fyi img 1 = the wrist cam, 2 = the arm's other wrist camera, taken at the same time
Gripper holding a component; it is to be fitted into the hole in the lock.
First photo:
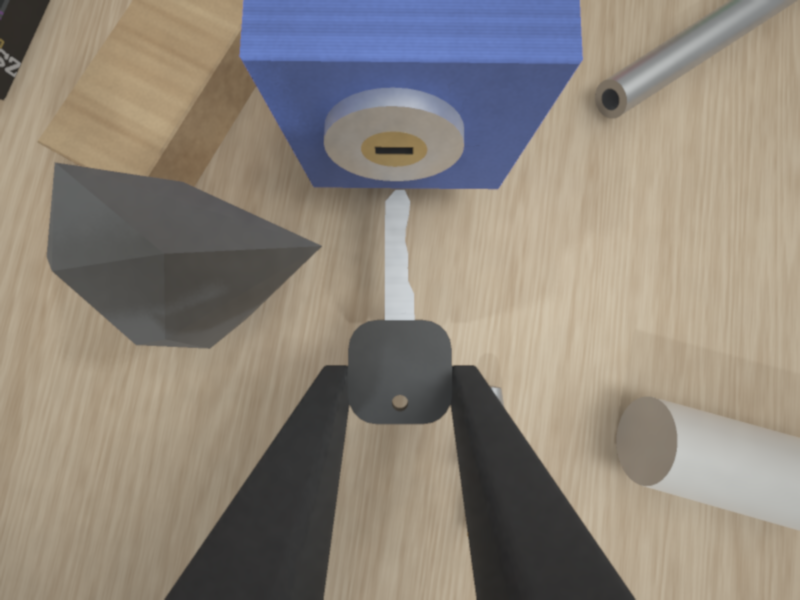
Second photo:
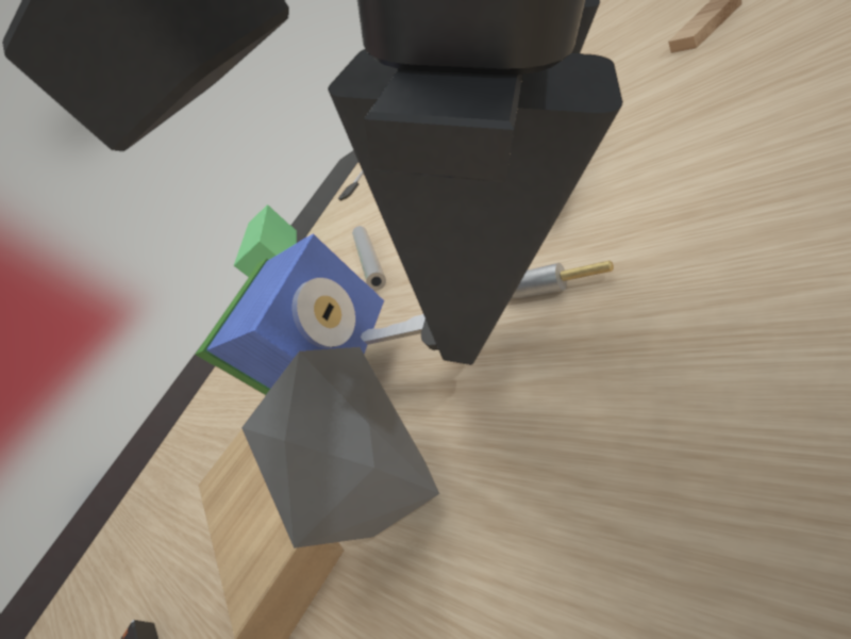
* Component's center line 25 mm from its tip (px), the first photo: (399, 289)
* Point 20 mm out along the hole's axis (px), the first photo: (392, 247)
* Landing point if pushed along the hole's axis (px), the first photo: (400, 190)
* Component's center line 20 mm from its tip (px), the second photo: (400, 328)
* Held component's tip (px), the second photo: (363, 337)

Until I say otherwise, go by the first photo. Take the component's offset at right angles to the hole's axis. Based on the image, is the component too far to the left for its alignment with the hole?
No
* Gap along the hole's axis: 0.3 mm

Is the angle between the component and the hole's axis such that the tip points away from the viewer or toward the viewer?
Toward

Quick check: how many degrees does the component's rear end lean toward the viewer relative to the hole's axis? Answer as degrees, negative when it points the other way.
-5
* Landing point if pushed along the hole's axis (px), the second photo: (362, 337)
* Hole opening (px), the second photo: (328, 311)
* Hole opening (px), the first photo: (394, 150)
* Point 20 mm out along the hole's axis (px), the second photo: (362, 298)

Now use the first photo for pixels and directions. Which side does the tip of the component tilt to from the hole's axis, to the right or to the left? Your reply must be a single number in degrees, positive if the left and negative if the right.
1

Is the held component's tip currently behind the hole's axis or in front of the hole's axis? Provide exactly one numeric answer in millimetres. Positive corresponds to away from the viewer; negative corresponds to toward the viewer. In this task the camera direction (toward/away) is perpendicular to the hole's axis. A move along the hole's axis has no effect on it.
19.5

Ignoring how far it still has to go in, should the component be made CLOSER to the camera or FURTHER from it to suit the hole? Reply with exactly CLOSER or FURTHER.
CLOSER
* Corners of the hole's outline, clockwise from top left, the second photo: (329, 302), (334, 306), (327, 321), (321, 317)
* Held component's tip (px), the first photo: (399, 191)
